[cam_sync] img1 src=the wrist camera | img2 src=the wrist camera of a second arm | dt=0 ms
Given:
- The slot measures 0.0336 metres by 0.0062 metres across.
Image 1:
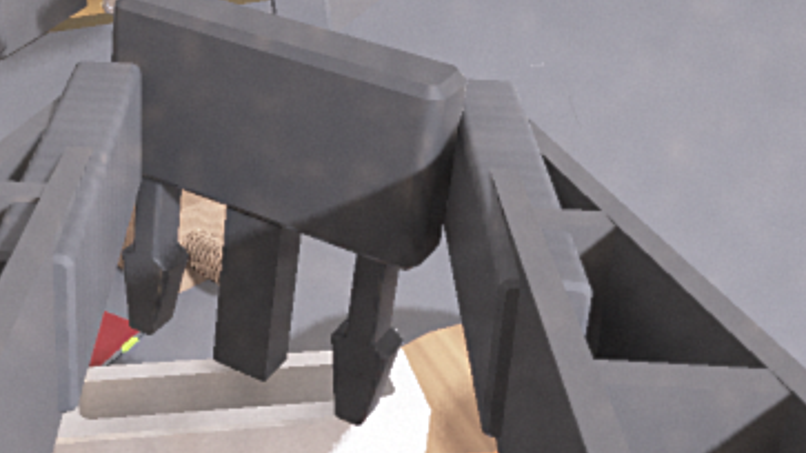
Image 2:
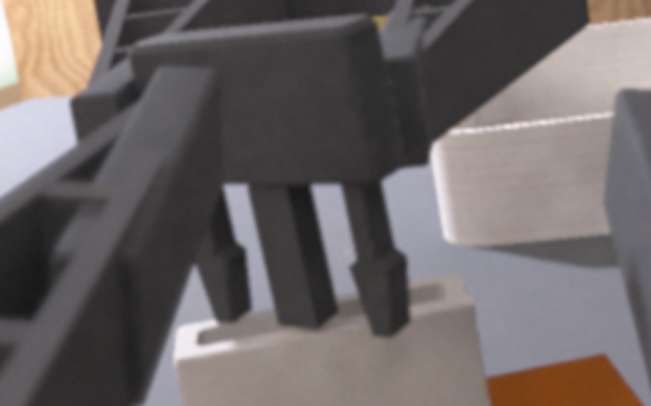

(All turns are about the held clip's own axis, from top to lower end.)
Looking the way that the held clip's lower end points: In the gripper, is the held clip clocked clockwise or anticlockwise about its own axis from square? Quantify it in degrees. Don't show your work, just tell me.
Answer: 27° clockwise
